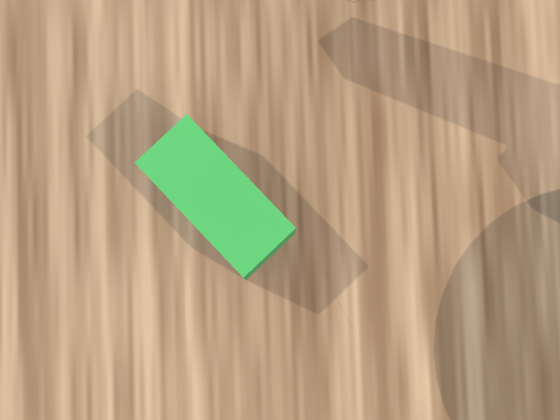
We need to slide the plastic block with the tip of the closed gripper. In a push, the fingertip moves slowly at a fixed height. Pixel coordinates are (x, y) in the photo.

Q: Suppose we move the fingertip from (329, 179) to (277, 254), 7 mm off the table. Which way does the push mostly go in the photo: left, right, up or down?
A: down

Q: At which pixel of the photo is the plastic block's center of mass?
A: (217, 198)

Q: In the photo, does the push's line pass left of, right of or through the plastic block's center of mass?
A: Right of it

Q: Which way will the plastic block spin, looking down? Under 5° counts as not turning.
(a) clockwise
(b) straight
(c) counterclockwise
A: a
